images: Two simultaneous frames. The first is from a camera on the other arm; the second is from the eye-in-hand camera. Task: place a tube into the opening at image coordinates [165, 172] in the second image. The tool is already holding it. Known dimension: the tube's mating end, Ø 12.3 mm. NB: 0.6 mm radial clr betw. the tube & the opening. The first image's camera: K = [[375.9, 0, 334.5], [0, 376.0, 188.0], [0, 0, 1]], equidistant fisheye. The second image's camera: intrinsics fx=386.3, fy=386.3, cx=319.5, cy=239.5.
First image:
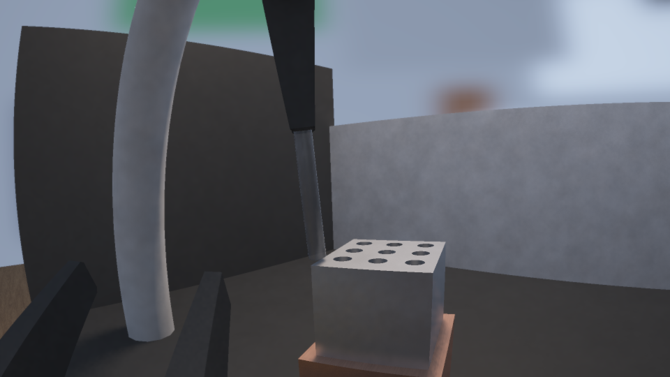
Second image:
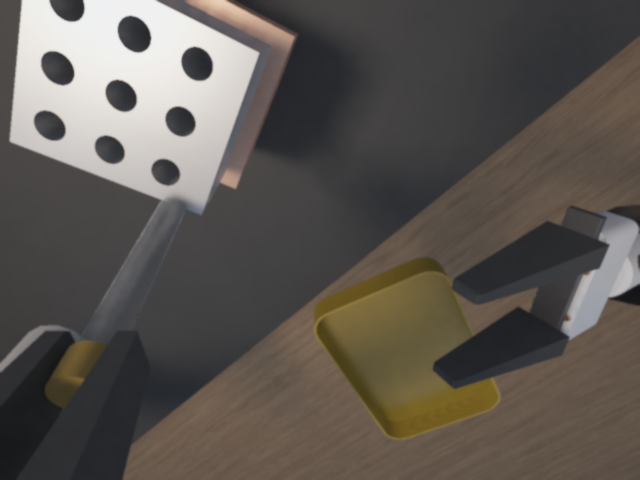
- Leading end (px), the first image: (317, 258)
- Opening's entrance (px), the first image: (342, 258)
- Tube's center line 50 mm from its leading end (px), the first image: (309, 187)
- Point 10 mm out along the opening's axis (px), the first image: (342, 245)
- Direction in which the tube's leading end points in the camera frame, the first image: [0.11, 0.99, 0.12]
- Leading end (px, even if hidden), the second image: (172, 207)
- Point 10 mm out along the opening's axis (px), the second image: (158, 179)
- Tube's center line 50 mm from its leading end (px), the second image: (140, 270)
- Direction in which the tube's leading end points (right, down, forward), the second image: [-0.07, -0.55, 0.83]
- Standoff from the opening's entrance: 1.6 mm
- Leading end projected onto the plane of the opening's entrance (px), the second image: (173, 206)
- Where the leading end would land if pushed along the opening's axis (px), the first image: (317, 260)
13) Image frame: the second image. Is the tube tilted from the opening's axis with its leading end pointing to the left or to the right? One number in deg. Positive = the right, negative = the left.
-2
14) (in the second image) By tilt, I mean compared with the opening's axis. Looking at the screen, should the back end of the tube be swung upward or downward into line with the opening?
upward
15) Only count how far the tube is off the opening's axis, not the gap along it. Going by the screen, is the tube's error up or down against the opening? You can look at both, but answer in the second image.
The error is down on the screen.
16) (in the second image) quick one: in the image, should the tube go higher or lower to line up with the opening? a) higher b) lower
a
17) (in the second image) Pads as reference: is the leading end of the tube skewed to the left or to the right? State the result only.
Left
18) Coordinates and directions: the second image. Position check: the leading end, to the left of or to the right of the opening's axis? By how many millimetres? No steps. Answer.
Right, 0.4 mm
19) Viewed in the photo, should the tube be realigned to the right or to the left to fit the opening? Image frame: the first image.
Right
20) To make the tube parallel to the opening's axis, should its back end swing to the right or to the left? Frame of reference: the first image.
Right
